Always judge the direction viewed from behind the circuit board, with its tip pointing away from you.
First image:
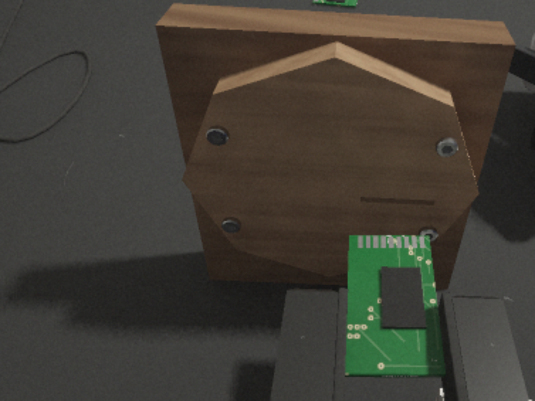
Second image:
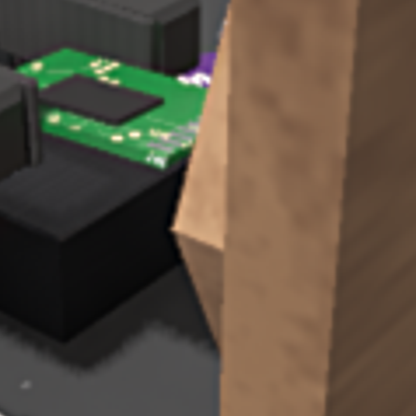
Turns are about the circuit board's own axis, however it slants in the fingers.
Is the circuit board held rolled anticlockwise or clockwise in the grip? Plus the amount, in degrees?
Anticlockwise, 4 degrees
